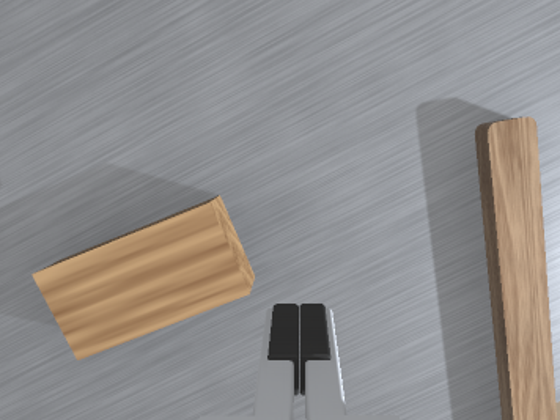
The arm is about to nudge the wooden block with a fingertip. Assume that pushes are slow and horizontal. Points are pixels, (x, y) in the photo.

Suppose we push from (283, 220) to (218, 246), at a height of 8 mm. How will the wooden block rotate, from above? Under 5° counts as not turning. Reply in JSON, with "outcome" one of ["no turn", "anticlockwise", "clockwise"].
{"outcome": "no turn"}
